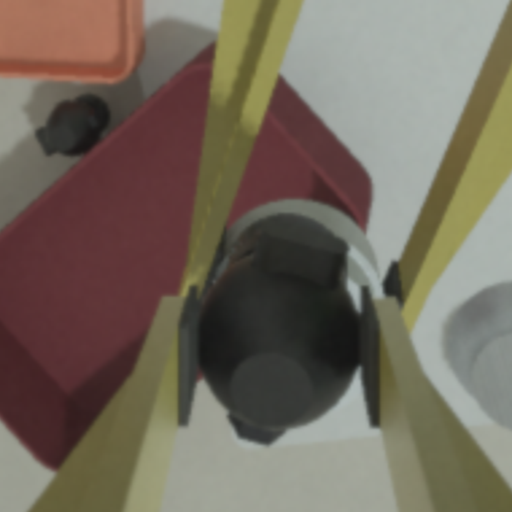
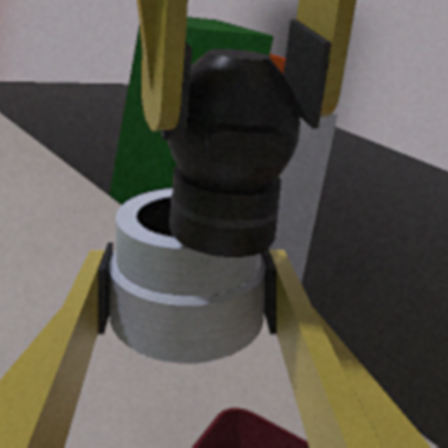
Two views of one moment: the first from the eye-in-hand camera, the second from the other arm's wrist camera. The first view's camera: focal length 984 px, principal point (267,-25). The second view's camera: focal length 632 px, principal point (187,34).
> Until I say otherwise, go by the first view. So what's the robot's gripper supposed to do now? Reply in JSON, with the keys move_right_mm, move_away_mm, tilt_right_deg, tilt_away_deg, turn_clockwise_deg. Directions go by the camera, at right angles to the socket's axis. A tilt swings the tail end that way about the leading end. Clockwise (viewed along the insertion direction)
{"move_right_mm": 1.1, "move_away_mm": 17.6, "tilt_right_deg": 4, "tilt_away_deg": 0, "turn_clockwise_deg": 0}
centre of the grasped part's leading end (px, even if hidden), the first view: (288,265)
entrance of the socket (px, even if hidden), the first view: (296,342)
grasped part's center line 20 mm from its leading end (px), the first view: (280,326)
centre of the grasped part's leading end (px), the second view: (221,234)
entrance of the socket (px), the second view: (187,215)
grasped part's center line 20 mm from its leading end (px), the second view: (231,137)
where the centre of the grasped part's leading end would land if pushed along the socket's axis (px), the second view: (221,249)
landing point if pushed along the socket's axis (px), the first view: (288,256)
